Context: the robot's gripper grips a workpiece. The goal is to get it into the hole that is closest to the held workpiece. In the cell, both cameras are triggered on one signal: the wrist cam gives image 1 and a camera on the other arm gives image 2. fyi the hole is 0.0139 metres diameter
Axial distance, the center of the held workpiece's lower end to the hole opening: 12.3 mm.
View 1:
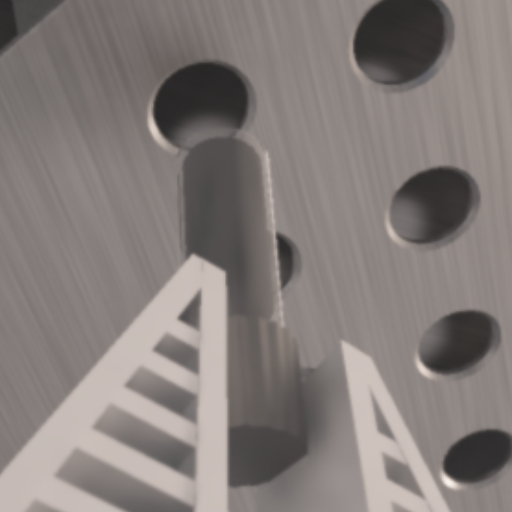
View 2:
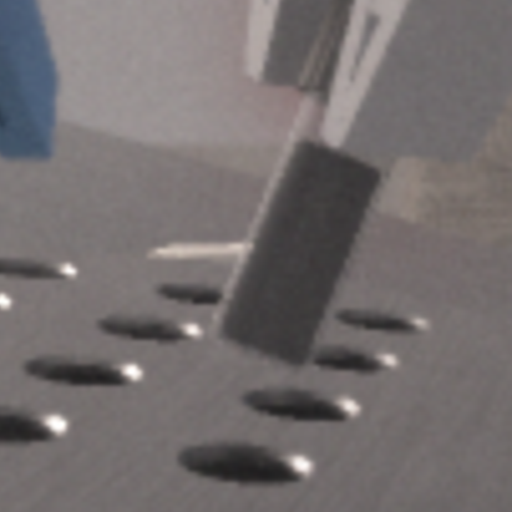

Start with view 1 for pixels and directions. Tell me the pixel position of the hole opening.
(202, 111)
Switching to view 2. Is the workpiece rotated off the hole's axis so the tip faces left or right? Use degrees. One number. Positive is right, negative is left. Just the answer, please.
-16
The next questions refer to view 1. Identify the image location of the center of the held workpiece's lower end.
(221, 156)
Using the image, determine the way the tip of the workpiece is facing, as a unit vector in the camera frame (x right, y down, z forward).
[-0.06, -0.83, 0.55]
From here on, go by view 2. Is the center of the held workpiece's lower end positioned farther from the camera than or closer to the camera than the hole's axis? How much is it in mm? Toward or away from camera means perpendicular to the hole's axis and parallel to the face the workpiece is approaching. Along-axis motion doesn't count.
farther, 1 mm
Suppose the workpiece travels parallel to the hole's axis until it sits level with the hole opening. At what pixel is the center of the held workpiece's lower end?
(245, 462)
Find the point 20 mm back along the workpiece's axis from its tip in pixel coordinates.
(323, 195)
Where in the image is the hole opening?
(244, 463)
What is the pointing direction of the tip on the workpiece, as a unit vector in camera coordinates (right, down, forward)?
[-0.38, 0.92, -0.10]
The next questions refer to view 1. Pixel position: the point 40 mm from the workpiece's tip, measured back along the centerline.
(237, 421)
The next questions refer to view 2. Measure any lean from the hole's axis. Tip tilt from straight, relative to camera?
14° toward the camera.
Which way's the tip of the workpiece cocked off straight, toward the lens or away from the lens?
Toward
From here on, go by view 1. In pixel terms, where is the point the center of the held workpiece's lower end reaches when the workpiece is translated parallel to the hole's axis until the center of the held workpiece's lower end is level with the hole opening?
(203, 114)
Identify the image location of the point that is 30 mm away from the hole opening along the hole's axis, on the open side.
(250, 223)
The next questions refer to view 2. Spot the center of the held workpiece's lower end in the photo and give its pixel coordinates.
(256, 357)
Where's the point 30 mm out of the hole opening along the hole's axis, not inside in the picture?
(271, 205)
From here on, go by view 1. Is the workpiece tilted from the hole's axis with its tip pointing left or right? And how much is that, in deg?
right, 15 degrees
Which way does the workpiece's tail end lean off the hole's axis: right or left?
left
